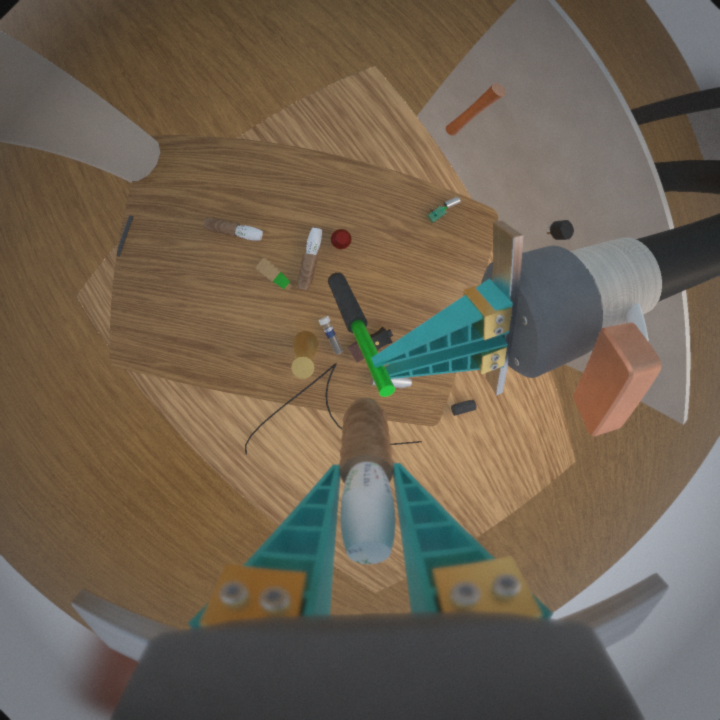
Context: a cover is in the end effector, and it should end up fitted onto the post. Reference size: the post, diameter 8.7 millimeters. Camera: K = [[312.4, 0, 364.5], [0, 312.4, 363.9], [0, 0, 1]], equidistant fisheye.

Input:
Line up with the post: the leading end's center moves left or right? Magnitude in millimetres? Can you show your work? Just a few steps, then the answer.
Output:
Leading end at [365, 411], post at [387, 391]
Gap along the axis ≈ 10.0 mm
Pushed straight on, it lands at [359, 395]
Its miss has a component of 27.8 px left
Scale that way ≈ 1.95 px/mm
Offset = 27.8 / 1.95 = 14.3 mm
Answer: 14.3 mm right
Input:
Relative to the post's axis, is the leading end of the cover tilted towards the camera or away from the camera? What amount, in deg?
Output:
27 degrees away
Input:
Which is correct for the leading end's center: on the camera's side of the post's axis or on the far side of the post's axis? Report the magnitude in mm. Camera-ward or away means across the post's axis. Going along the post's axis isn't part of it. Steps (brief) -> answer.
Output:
Leading end at [365, 411], post at [387, 391]
Gap along the axis ≈ 10.0 mm
Pushed straight on, it lands at [359, 395]
Its miss has a component of 6.4 px towards the camera
Scale that way ≈ 1.17 px/mm
Offset = 6.4 / 1.17 = 5.5 mm
Answer: 5.5 mm to the camera's side
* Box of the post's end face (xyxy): [379, 385, 395, 396]
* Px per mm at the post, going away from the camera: 1.1
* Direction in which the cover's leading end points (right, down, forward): [-0.01, -0.37, 0.93]
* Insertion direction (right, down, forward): [-0.29, -0.68, 0.67]
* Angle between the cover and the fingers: 10 degrees
